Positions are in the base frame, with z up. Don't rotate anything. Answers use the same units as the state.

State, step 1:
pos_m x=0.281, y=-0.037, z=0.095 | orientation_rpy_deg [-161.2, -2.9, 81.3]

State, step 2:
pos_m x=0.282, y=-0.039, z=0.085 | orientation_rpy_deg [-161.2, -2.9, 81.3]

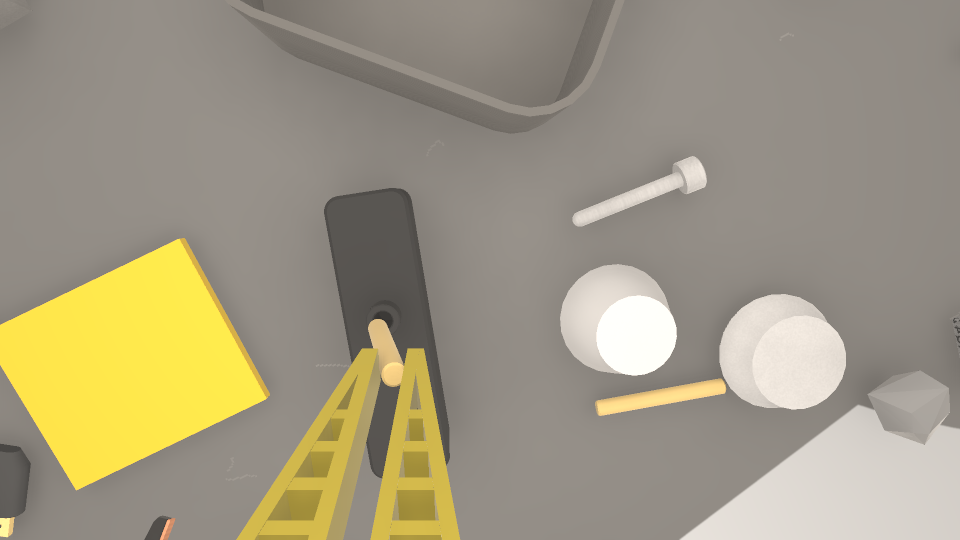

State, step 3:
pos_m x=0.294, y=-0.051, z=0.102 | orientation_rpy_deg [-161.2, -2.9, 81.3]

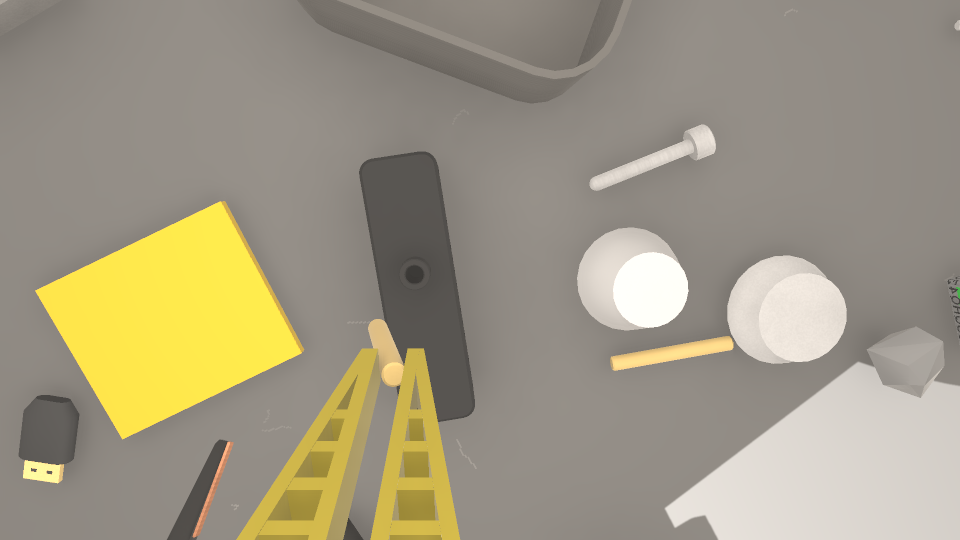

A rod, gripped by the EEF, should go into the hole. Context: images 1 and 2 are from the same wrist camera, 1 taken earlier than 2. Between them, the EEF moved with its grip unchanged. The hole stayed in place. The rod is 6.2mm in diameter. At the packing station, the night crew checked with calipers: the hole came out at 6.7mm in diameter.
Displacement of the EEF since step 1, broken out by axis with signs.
x=0.013, y=-0.014, z=0.007

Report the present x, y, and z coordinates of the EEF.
x=0.294, y=-0.051, z=0.102

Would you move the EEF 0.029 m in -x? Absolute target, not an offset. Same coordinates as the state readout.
x=0.265, y=-0.051, z=0.102

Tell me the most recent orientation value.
[-161.2, -2.9, 81.3]
